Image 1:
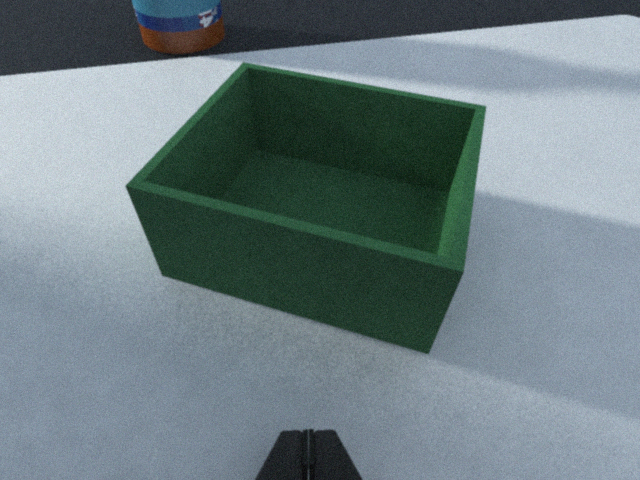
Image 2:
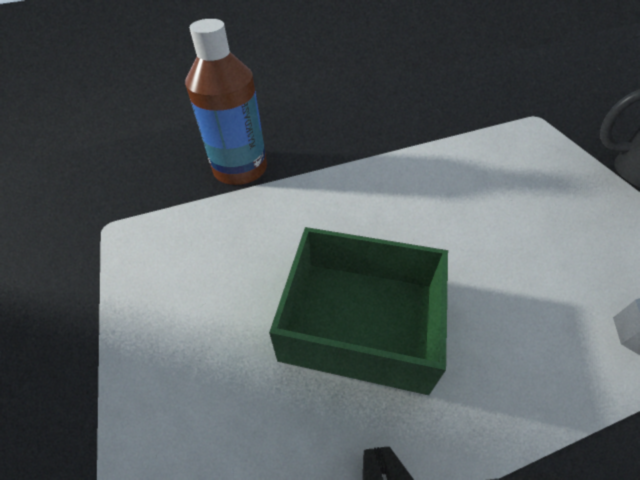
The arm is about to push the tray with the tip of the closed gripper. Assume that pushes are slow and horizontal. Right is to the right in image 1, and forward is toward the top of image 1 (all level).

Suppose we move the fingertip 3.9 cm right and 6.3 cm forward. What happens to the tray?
It slides, and turns counterclockwise by about 20° (seen from above).

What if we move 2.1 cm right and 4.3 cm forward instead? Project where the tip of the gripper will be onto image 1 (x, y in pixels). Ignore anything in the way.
[367, 316]
